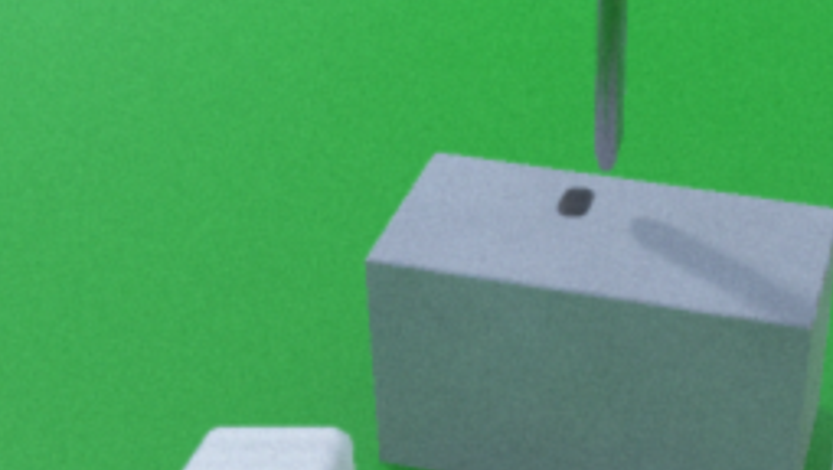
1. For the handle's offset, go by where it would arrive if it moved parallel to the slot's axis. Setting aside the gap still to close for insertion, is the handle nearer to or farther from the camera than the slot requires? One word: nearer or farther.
nearer
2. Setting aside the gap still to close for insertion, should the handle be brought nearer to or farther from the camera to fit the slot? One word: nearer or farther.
farther
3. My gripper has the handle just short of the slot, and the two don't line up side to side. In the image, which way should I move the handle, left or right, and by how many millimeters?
Left, 5.3 mm
